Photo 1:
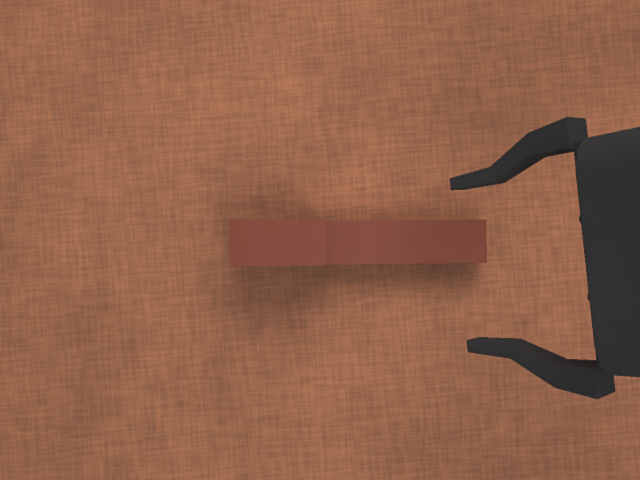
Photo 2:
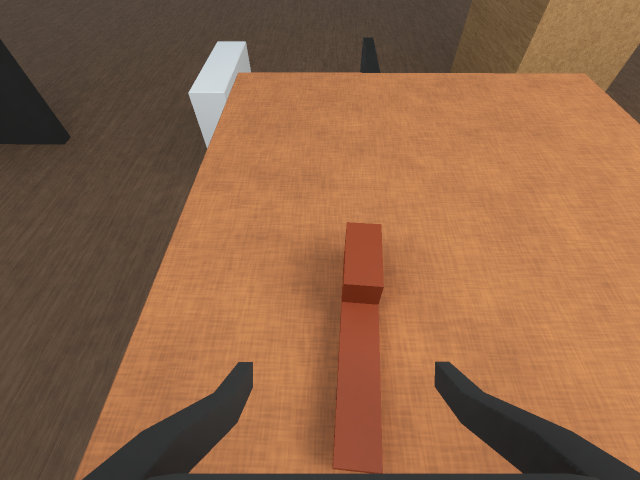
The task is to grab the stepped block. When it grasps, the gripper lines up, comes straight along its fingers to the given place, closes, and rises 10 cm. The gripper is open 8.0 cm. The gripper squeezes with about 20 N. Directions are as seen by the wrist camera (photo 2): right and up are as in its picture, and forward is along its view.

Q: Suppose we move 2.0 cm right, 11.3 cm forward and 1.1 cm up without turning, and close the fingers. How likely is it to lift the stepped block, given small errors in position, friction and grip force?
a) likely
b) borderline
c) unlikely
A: a

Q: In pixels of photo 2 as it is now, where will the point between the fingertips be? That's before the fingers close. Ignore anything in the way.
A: (357, 300)

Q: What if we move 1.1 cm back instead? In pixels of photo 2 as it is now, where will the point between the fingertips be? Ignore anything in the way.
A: (345, 385)

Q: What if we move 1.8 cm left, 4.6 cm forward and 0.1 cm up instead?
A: (307, 339)
